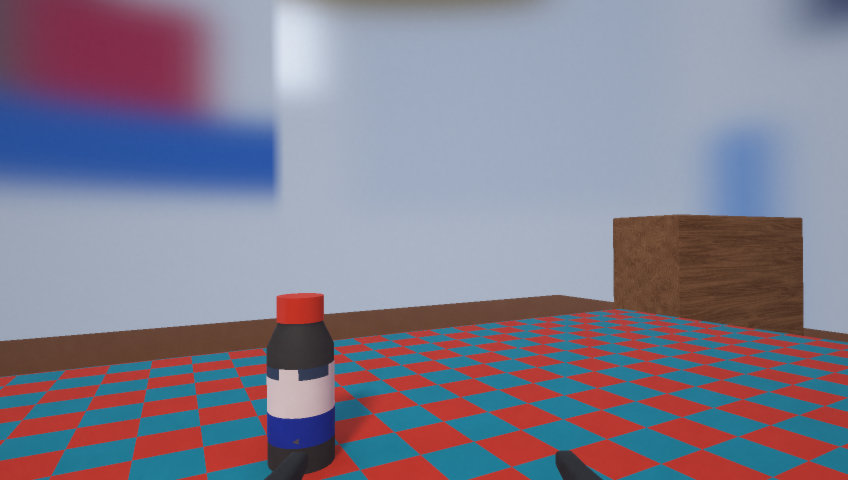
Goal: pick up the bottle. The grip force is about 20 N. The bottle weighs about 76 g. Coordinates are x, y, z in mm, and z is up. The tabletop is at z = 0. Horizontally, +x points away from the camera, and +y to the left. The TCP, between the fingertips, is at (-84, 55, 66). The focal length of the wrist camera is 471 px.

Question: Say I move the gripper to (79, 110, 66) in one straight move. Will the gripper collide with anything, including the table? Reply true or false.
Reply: true

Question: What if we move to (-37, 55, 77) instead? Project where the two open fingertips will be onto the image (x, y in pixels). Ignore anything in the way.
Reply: (336, 378) and (522, 377)

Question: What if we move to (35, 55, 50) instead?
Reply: (361, 389) and (496, 388)

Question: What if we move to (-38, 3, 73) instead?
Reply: (466, 387) and (653, 386)

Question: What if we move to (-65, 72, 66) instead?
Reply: (273, 434) and (490, 433)

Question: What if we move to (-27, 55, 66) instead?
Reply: (341, 397) and (517, 396)

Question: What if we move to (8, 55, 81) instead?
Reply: (353, 344) and (503, 342)
